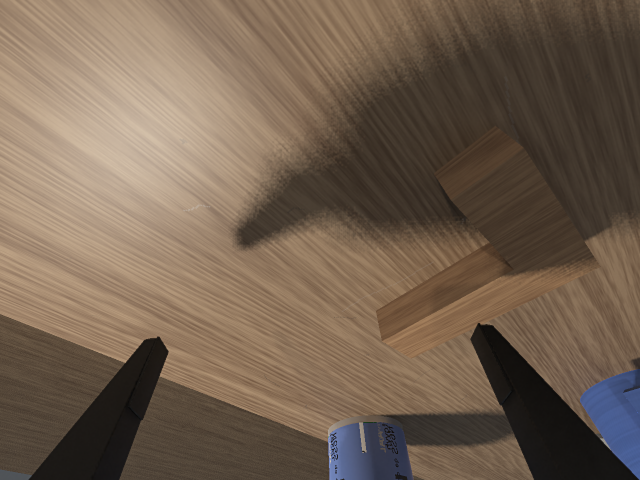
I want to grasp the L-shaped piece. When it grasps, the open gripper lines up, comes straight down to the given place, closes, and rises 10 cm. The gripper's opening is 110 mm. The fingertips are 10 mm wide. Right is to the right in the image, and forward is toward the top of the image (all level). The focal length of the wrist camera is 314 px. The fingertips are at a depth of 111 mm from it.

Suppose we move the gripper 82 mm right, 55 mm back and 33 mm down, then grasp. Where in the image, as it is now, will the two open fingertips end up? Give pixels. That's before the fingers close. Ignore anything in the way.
[367, 343] and [565, 334]

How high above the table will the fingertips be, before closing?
9 mm

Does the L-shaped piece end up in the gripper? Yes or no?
No

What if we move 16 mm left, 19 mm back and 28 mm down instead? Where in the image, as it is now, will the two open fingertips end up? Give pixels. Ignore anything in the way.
[163, 314] and [401, 304]

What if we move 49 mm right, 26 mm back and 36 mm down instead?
[305, 307] and [525, 298]

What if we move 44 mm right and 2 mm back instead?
[288, 344] and [592, 331]

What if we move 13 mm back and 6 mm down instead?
[179, 349] and [457, 338]
